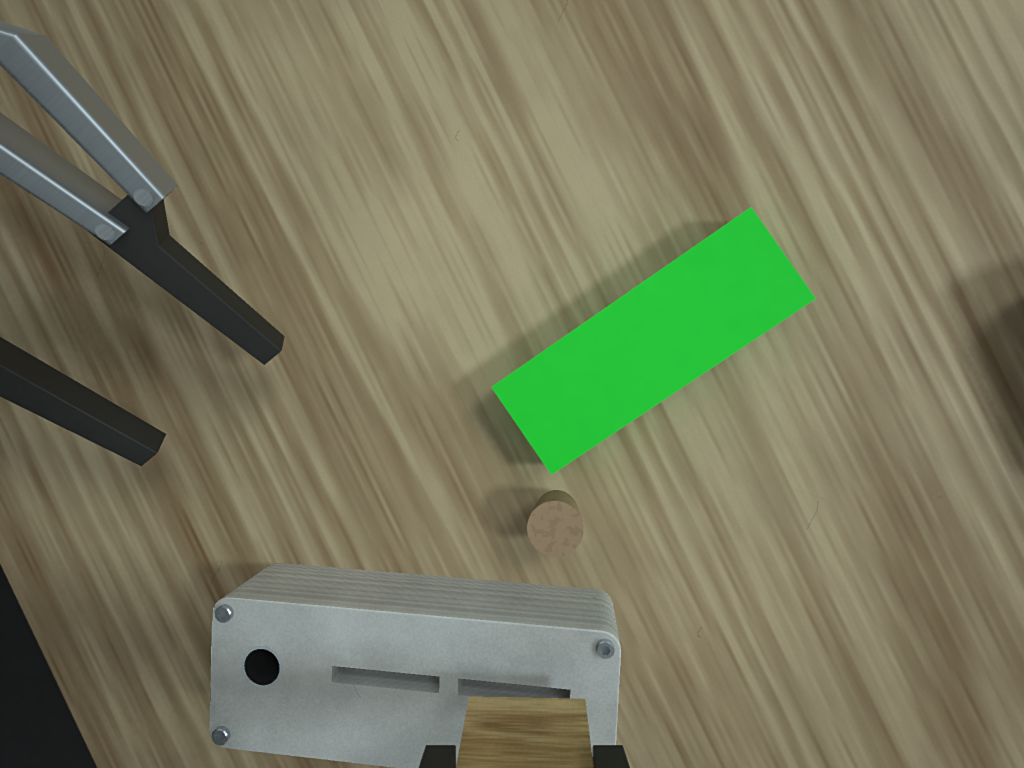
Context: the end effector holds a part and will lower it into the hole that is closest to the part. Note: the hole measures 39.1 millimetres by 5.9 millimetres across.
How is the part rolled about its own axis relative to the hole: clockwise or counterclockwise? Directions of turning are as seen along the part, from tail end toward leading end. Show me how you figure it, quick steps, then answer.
Across its leading end, its midline runs from (469, 701) to (585, 704)
Matched to the hole, that would run from (469, 699) to (585, 706)
So it's rolled about 2° counterclockwise
Answer: counterclockwise
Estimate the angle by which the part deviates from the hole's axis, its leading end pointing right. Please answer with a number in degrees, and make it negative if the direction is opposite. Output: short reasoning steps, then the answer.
Leading end at (526, 702)
20 mm back along its center line: (525, 755)
If it were straight, that would be at (521, 749)
The difference has a component of 4.8 px right
At about 3.58 px/mm, that's 4.8 / 3.58 = 1.3 mm
Its tail end leans asin(1.3 / 20) = 4° that way, so its leading end points left
Answer: -4
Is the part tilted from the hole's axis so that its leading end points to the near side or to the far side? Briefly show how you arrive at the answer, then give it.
If it were straight, the part would be seen about 34° from end-on
It's seen about 39° from end-on
Its tail end leans 39 - 34 = 5° to the far side, so its leading end points to the near side
Answer: near side
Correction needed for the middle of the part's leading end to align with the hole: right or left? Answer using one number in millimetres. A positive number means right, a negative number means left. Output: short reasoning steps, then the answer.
Leading end at (526, 702), hole at (513, 692)
Gap along the axis ≈ 13.1 mm
Pushed straight in, it lands at (530, 677)
Its miss has a component of 14.4 px right
Scale that way ≈ 2.91 px/mm
Offset = 14.4 / 2.91 = 4.9 mm
Answer: -4.9
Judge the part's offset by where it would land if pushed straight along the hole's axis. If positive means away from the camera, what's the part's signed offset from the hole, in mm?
-6.2 mm
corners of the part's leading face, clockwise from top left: (469, 696), (585, 698), (585, 709), (469, 707)
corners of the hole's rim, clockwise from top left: (458, 678), (570, 689), (569, 706), (457, 695)
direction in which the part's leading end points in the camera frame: [0.03, -0.12, 0.99]
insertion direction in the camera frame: [0.09, -0.03, 1.00]
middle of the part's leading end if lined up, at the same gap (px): (509, 718)
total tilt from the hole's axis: 6 degrees
